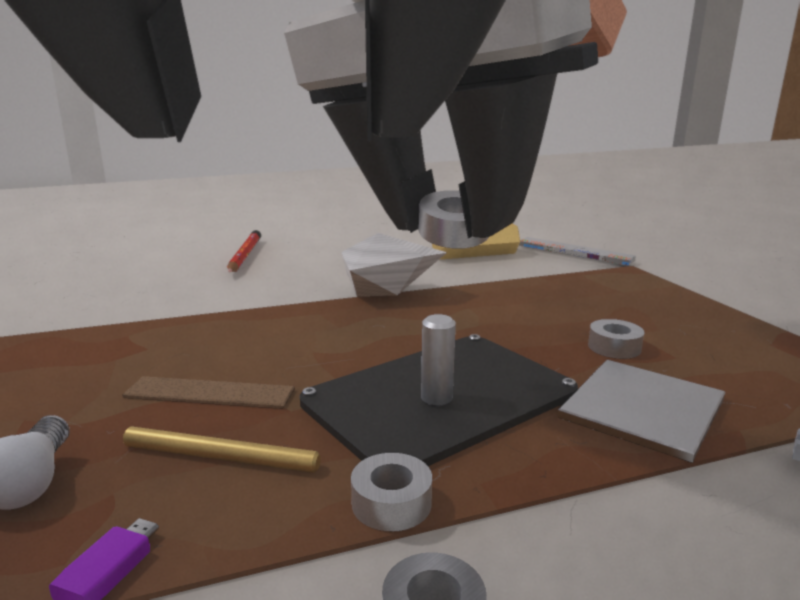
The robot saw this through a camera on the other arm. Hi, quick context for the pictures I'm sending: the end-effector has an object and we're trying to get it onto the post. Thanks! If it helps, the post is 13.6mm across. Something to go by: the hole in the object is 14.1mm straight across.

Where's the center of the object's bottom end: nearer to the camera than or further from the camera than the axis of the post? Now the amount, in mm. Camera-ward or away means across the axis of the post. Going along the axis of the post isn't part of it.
Nearer, 6 mm
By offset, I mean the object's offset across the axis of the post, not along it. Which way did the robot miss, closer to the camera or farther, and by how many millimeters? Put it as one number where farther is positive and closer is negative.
-6 mm
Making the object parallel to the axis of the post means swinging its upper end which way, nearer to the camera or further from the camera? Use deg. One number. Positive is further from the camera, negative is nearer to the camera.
+13
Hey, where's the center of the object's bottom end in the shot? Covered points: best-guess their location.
(454,231)
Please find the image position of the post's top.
(439,319)
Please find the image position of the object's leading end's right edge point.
(489,233)
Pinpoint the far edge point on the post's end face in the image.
(439,314)
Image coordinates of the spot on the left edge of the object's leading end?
(418,229)
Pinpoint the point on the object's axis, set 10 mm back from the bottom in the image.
(456,207)
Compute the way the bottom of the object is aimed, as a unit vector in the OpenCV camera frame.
[-0.02, 0.83, 0.55]
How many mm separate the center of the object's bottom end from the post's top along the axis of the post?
38 mm
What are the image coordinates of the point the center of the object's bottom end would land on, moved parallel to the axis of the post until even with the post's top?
(450,324)
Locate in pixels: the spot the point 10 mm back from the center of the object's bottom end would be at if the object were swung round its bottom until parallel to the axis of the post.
(455,205)
